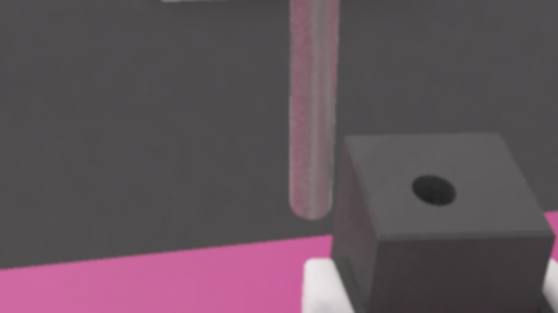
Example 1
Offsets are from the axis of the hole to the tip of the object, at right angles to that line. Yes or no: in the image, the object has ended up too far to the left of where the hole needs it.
Yes
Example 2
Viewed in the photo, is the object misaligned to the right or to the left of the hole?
Left
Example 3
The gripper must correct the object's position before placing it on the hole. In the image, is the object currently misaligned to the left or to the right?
To the left
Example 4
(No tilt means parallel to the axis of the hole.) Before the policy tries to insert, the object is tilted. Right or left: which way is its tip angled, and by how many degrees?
Right, 3 degrees
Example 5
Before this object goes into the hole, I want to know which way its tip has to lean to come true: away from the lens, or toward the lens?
Toward the lens
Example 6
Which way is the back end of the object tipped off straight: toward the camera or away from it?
The back end is tipped toward the camera.
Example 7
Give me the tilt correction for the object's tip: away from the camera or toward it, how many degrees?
Toward the camera, 7°
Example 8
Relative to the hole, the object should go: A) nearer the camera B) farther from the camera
B
